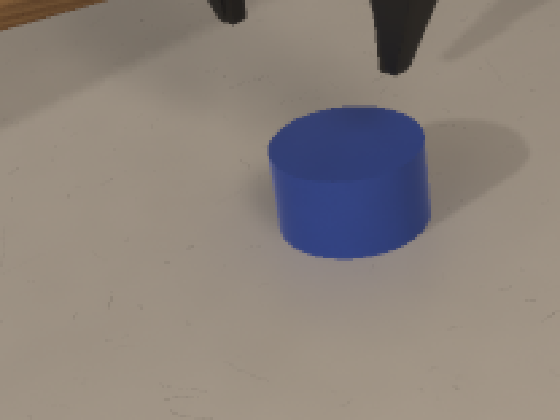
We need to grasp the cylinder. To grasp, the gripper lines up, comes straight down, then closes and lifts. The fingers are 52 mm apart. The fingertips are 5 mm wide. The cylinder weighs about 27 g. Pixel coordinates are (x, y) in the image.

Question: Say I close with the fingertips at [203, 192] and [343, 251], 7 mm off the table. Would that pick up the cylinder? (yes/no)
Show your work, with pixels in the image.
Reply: Way in: clear.
The fingers overlap it by 16 mm from their tips.
They only catch its edge, so the first finger pushes it aside.
Answer: no
